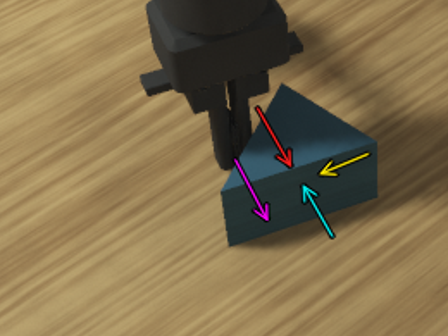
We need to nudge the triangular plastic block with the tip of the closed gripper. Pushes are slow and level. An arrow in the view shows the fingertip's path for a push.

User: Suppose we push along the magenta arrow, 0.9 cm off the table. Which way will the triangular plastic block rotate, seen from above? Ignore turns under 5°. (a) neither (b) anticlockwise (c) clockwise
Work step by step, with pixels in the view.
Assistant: The push goes from (235, 159) to (267, 219).
In the view, it goes mostly down.
The center of mass is at (296, 165). Projected to the push's height, it's at (297, 182).
The push's line passes left of the center of mass.
Pushing down, left of the center of mass, turns it counterclockwise.
Answer: b
